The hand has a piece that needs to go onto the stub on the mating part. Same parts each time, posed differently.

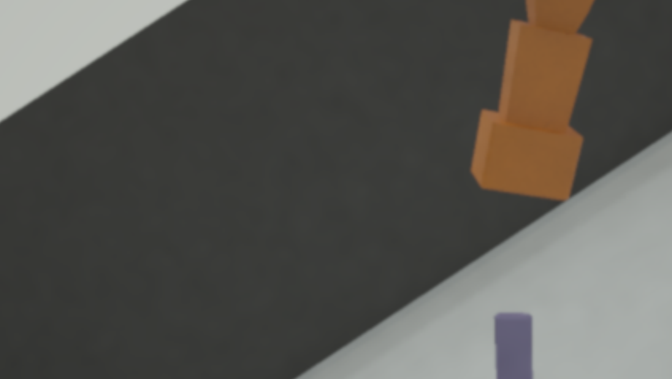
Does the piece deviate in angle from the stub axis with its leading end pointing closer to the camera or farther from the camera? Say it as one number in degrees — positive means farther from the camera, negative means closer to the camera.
0
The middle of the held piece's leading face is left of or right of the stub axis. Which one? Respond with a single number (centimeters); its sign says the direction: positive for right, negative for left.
0.1
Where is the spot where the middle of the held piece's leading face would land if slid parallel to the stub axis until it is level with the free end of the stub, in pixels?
(520, 305)
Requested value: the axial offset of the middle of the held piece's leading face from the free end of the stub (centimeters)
2.1

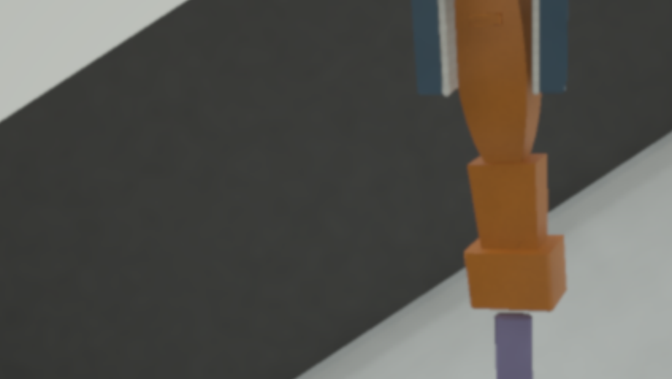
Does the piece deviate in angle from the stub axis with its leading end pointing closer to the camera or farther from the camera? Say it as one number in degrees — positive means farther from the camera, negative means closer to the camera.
0
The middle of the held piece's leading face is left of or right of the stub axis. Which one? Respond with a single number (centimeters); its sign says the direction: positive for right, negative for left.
0.1
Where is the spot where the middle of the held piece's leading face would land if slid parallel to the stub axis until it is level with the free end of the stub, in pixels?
(519, 312)
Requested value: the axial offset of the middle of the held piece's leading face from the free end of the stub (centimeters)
0.2

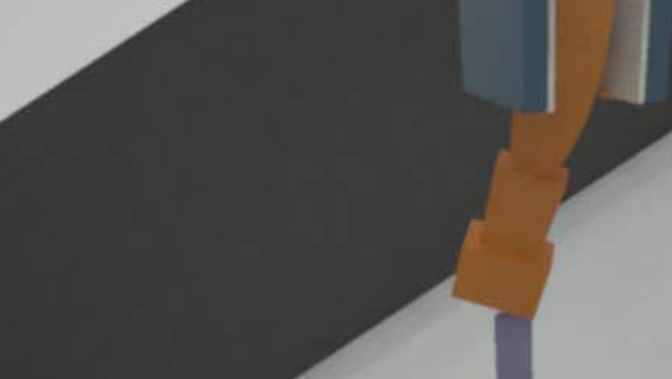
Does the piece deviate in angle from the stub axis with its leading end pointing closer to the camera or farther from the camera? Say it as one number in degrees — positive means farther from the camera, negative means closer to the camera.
11
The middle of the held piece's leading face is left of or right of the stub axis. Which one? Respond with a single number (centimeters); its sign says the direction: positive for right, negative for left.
-0.3
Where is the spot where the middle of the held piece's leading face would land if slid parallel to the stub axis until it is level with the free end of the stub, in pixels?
(496, 311)
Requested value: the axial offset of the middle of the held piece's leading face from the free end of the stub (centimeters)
0.3

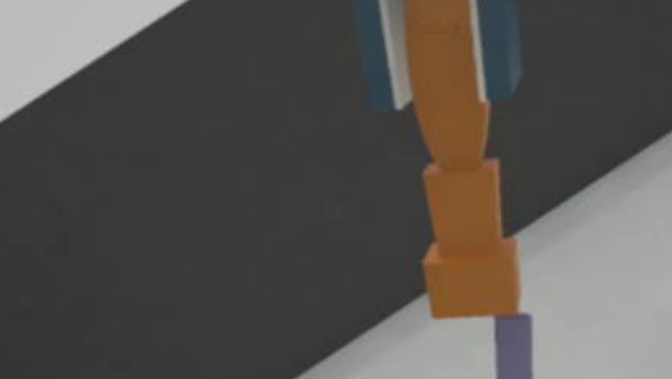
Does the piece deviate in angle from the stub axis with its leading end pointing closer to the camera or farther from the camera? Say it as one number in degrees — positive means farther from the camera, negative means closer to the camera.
1
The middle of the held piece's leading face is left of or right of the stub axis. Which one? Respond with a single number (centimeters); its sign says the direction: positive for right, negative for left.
-0.6
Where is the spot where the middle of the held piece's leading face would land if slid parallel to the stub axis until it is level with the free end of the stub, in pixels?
(478, 315)
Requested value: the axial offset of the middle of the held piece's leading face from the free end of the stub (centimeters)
0.2

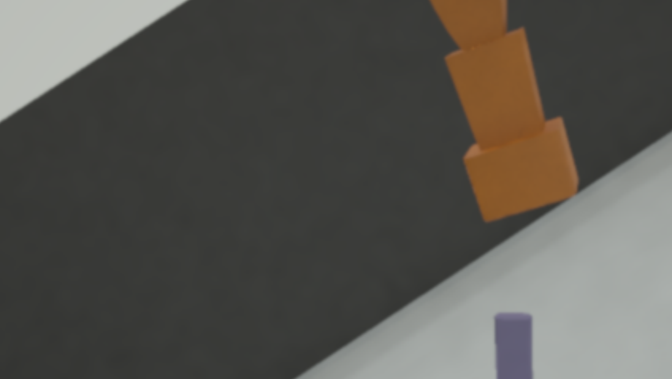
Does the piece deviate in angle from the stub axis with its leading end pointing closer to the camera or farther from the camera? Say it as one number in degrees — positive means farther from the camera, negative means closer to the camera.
-1
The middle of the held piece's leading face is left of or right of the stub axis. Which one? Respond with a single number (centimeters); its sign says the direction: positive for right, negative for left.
0.3
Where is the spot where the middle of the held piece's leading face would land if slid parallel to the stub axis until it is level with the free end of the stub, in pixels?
(532, 320)
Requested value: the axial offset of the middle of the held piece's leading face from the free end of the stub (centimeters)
2.0
